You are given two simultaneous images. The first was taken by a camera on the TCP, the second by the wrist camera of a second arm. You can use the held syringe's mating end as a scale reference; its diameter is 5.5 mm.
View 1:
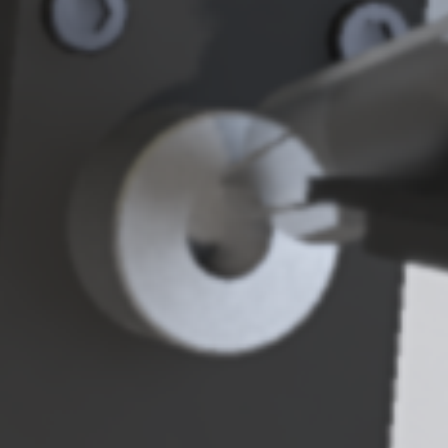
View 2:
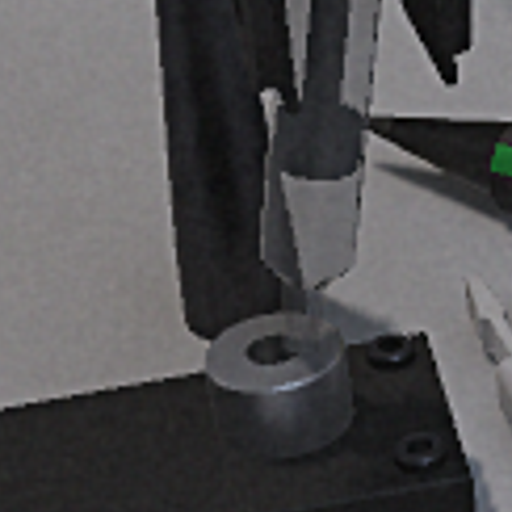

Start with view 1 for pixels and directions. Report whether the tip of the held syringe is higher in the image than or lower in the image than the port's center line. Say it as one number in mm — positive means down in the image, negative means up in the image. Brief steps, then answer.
Tip at (250, 188), port at (229, 232)
Gap along the axis ≈ 0.6 mm
Pushed straight in, it lands at (247, 188)
Its miss has a component of 47.3 px up in the image
Scale that way ≈ 13.56 px/mm
Offset = 47.3 / 13.56 = 3.5 mm
So: -3.5
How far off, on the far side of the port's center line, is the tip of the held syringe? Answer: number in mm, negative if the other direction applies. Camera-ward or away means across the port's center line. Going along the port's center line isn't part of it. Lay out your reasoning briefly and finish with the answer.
View 1: tip at (250, 188), port at (229, 232)
View 2: tip at (300, 345), port at (273, 349)
Let g be the gap along the axis, d the offset away from view 1's camera, and s the offset downward in view 1
s ≈ -3.5 mm
In view 1 it looks 0.9 mm out along the axis: 0.39 g + 0.92 d + 0.02 s = 0.9
In view 2 it looks 0.0 mm out along the axis: 0.85 g - 0.53 d + 0.04 s = 0.0
Solving: g = 0.7 mm, d = 0.8 mm
So: +0.8
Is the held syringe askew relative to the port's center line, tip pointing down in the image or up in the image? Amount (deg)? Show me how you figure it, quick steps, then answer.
Tip at (250, 188)
30 mm back along its center line: (428, 122)
If it were straight, that would be at (433, 218)
The difference has a component of 93.8 px up in the image
At about 15.48 px/mm, that's 93.8 / 15.48 = 6.1 mm
Its back end leans asin(6.1 / 30) = 12° that way, so its tip points down in the image
So: 12 deg down
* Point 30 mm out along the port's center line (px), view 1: (409, 268)
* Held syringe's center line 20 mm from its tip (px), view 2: (312, 202)
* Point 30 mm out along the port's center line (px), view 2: (239, 138)
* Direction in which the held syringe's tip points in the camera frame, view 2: [-0.14, 0.84, 0.52]
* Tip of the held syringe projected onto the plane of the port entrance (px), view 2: (300, 349)
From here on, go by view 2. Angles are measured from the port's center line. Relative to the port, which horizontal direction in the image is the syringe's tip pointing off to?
Left
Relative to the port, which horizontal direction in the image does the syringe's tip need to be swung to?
Right
